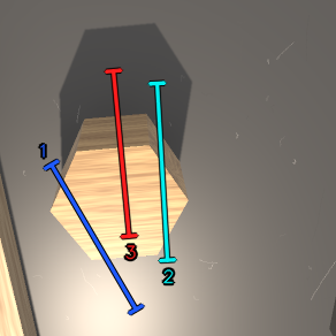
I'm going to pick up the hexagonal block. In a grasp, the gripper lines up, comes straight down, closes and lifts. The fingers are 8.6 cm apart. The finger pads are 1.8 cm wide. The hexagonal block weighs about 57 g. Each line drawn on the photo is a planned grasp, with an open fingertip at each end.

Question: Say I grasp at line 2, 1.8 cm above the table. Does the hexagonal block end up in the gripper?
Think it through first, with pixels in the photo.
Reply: Open fingertips: (157, 83) and (167, 260)
Way in: clear.
The fingers overlap it by 2.6 cm from their tips.
Width at the pads: 4.9 cm
Once gripped, the pads press on it head-on.
Weight: about 57 g
Center of mass: (119, 184), 2.0 cm horizontally from the middle of where it's gripped
The pads can hold that.
Answer: Yes
